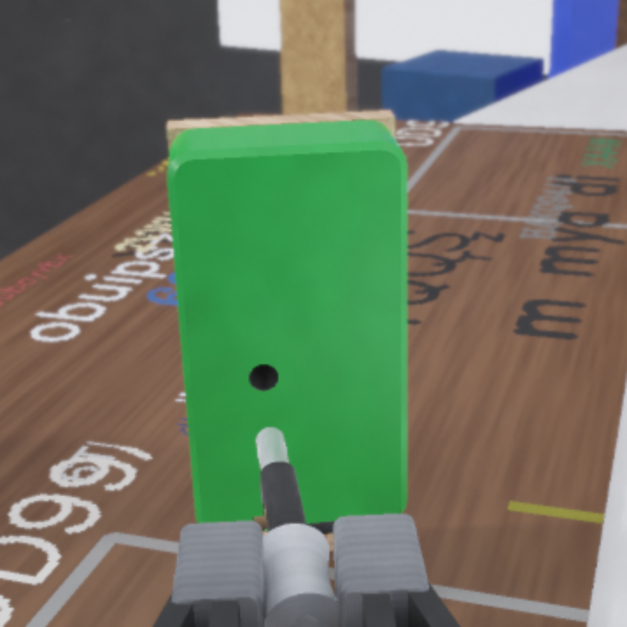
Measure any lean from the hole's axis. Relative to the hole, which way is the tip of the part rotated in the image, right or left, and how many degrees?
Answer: Left, 3 degrees
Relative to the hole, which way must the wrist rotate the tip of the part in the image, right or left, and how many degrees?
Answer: Right, 3 degrees
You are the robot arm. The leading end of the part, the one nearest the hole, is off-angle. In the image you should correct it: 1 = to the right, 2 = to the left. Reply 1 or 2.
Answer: 1
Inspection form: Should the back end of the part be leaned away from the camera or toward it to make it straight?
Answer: The back end should be leaned 4° toward the camera.
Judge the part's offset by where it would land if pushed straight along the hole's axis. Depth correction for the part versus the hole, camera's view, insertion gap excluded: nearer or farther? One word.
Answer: nearer
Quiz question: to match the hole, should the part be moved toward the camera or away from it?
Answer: Toward it
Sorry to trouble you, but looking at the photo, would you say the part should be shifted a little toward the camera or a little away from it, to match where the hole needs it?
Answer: toward
